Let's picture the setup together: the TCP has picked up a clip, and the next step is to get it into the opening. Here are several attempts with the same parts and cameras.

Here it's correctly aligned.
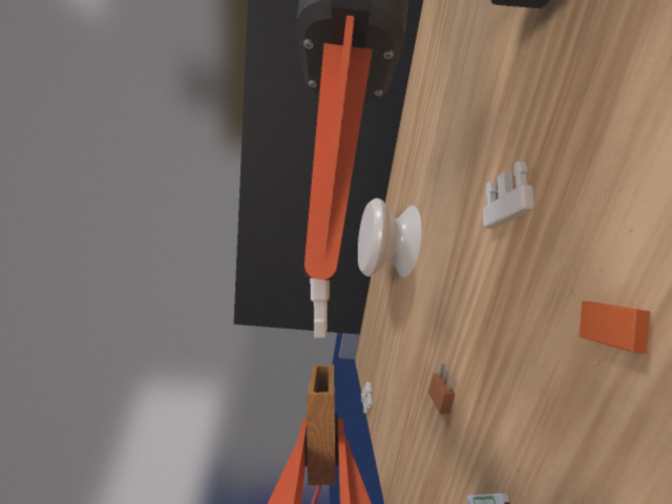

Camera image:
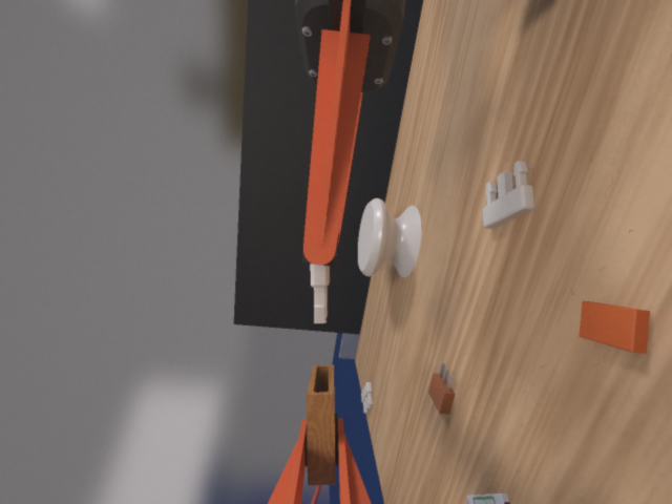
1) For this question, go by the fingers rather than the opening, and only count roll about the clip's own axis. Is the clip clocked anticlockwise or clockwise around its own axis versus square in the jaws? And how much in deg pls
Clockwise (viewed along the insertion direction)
anticlockwise, 1°
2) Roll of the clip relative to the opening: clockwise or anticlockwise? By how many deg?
0°
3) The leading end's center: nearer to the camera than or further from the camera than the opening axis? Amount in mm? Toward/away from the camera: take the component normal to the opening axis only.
further, 0.3 mm
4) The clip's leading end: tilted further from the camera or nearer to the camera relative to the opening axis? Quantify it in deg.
0°
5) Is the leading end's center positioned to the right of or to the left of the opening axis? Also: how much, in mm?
right, 0.1 mm
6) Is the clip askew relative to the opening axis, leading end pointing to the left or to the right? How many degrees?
0°
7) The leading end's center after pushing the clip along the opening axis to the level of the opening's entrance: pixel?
(322, 377)
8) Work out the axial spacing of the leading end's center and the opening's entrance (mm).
31.5 mm

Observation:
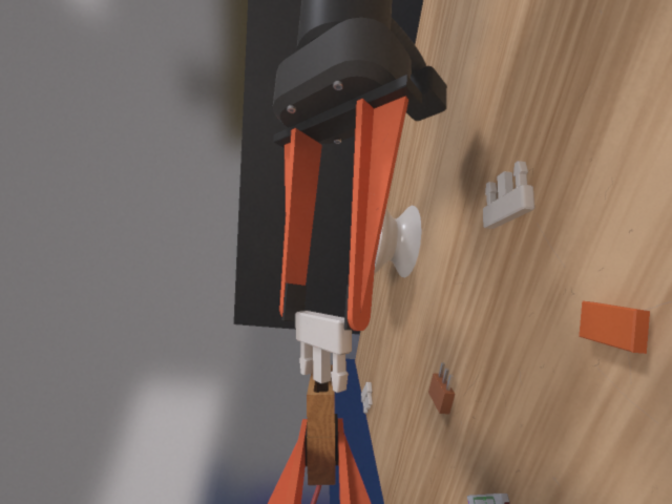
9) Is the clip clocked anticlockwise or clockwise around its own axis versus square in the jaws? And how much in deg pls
clockwise, 14°
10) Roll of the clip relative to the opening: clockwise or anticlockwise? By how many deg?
anticlockwise, 36°
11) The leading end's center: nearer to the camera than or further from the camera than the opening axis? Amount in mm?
nearer, 6.4 mm
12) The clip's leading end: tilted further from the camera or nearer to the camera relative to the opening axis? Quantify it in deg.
0°
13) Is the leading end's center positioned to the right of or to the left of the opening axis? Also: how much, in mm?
left, 0.1 mm
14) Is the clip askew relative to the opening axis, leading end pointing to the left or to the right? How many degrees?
0°
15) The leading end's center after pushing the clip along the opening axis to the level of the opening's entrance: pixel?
(321, 382)
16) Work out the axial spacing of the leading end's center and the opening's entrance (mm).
0.6 mm

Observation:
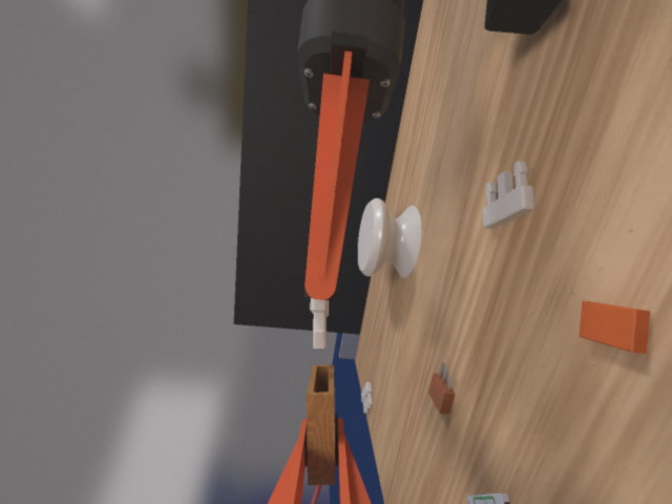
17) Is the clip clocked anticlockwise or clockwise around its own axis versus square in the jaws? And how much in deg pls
0°
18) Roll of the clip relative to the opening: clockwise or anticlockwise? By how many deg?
0°
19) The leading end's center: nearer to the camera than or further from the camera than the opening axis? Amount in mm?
further, 2.1 mm
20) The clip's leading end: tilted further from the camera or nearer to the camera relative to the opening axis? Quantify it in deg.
nearer, 12°
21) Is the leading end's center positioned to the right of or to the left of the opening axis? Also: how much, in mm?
left, 0.7 mm
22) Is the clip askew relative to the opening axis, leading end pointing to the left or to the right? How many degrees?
left, 1°
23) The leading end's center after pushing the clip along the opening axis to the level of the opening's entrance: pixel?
(320, 376)
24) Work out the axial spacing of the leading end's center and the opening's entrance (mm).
15.3 mm
